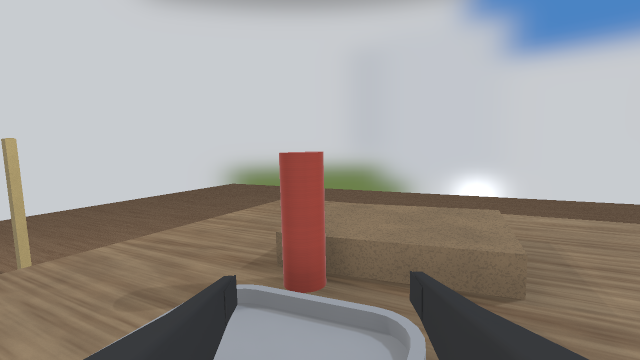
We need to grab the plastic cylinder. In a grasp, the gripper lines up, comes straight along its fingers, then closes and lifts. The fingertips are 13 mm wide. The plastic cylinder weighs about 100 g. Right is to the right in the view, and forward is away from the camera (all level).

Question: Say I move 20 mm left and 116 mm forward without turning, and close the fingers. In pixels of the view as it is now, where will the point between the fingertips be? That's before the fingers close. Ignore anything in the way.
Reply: [296, 224]

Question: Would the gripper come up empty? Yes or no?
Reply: Yes

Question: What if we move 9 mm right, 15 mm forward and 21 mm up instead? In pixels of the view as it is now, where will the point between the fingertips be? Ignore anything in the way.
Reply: [341, 230]

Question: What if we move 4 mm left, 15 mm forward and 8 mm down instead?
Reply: [315, 291]

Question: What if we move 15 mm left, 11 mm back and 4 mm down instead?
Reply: [286, 310]

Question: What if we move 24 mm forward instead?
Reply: [322, 266]
